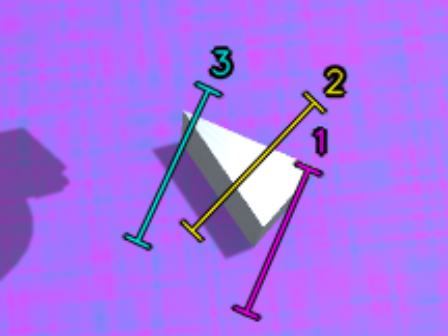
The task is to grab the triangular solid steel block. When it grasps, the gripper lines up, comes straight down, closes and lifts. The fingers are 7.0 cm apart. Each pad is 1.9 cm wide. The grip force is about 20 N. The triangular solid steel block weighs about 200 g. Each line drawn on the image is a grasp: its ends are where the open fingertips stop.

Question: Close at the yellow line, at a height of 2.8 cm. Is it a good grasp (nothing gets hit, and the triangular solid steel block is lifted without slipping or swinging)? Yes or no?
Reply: Yes
